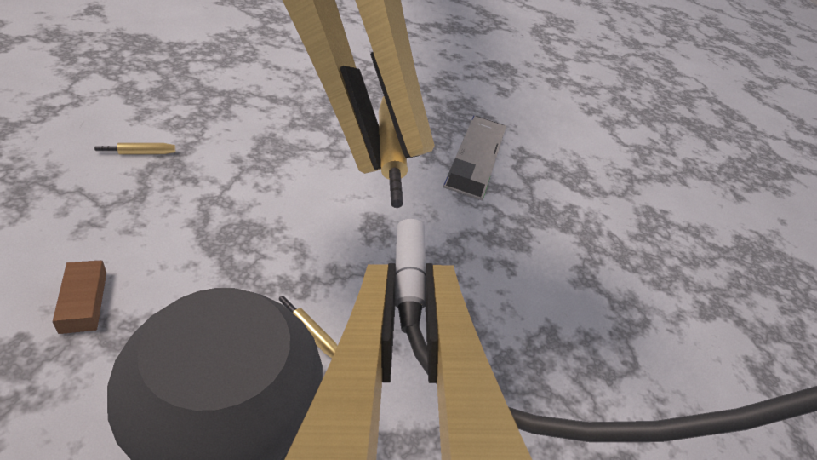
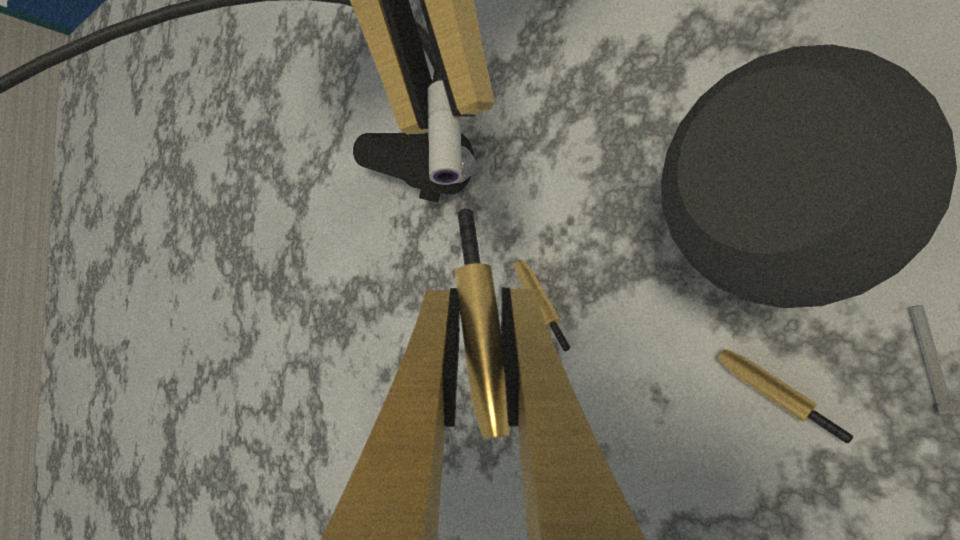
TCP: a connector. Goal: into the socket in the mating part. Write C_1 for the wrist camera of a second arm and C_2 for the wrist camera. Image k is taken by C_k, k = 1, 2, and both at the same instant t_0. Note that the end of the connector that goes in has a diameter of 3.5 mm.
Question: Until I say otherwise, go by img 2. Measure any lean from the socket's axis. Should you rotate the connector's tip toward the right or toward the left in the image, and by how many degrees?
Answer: Toward the right, 5°
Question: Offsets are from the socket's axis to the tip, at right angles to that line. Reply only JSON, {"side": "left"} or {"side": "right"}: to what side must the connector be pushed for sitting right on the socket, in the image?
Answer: {"side": "left"}
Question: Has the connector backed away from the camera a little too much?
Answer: No
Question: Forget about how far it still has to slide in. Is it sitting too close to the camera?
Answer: Yes
